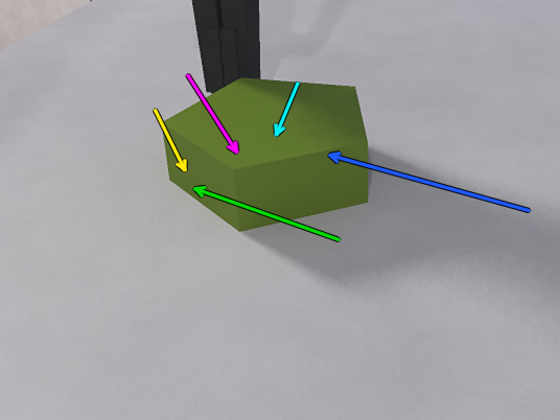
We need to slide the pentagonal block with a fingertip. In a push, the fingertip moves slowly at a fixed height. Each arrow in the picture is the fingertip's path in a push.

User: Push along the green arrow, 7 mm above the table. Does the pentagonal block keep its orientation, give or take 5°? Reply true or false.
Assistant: false
